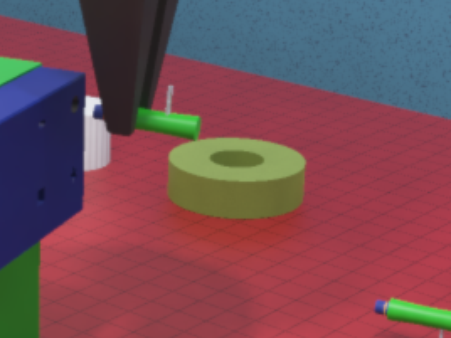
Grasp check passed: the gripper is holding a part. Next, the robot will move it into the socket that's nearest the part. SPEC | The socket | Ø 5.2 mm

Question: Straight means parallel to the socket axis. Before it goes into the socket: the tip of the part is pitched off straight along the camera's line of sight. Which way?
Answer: Toward the lens
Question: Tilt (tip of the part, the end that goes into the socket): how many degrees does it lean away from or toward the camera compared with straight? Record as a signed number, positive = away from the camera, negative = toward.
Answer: -9°
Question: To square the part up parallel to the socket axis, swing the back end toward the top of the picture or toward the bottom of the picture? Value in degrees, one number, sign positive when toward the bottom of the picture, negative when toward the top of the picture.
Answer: -1
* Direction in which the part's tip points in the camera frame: [-0.94, -0.18, 0.28]
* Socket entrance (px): [74, 104]
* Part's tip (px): [94, 111]
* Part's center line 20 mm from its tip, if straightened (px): [157, 120]
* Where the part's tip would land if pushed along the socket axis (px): [69, 107]
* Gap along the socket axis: 8 mm
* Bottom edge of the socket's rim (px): [73, 113]
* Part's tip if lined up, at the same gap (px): [100, 108]
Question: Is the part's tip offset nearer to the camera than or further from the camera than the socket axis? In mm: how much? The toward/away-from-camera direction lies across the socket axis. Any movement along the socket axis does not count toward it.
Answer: 4 mm nearer
